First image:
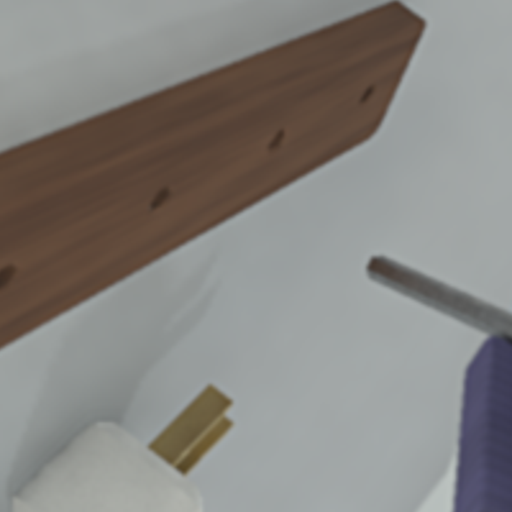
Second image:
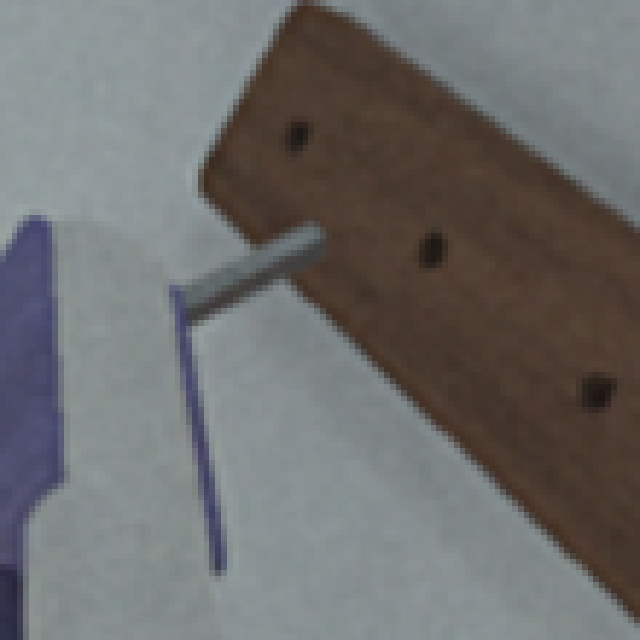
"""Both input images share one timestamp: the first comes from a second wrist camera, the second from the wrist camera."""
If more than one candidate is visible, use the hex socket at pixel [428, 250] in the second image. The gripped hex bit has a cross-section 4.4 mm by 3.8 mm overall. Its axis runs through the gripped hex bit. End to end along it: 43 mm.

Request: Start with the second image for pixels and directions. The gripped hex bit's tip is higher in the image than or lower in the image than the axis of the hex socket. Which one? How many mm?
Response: Lower, 2.8 mm
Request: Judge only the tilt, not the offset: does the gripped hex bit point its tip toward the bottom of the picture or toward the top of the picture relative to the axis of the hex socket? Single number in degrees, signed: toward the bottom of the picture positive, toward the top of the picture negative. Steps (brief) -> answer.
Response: Tip at (313, 241)
10 mm back along its center line: (246, 276)
If it were straight, that would be at (242, 220)
The difference has a component of 52.5 px toward the bottom of the picture
At about 10.3 px/mm, that's 52.5 / 10.3 = 5.1 mm
Its tail end leans asin(5.1 / 10) = 31° that way, so its tip points toward the top of the picture
Final answer: -31
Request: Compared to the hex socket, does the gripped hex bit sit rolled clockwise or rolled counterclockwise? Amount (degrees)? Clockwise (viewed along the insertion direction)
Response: Unclear from this view: somewhere between 24 degrees clockwise and 12 degrees counterclockwise. A closer look or another angle would help.
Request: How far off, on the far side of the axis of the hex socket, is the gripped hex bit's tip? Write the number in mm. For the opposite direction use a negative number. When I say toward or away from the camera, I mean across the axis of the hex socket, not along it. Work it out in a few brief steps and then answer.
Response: The second image: tip at (313, 241), hex socket at (428, 250)
The first image: tip at (374, 266), hex socket at (278, 141)
Let g be the gap along the axis, d the offset away from the second image's camera, and s the offset downward in the second image
s ≈ 2.8 mm
In the second image it looks 11.1 mm out along the axis: 0.67 g + 0.74 d - 0.01 s = 11.1
In the first image it looks 23.4 mm out along the axis: 0.94 g + 0.2 d - 0.29 s = 23.4
Solving: g = 27.9 mm, d = -10.3 mm
Final answer: -10.3
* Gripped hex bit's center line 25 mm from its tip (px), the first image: (488, 318)
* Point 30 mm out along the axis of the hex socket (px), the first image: (417, 245)
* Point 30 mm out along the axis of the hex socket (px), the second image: (242, 191)
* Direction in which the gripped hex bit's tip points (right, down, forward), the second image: [0.74, -0.38, 0.56]
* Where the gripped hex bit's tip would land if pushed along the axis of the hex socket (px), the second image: (488, 294)
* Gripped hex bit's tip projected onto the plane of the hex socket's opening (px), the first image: (237, 163)
